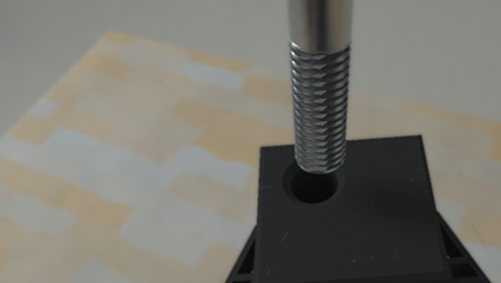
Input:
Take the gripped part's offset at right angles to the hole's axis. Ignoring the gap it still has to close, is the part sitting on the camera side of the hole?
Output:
Yes

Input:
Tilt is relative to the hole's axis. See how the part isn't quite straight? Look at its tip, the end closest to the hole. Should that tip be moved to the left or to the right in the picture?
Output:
Right

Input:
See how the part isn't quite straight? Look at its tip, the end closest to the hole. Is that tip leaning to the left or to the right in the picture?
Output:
Left

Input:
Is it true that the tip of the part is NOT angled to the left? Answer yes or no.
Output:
no

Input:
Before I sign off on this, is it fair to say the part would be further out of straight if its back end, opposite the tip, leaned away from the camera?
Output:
Yes

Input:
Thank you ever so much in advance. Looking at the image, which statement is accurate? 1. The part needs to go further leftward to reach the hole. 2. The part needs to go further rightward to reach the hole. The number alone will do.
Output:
1
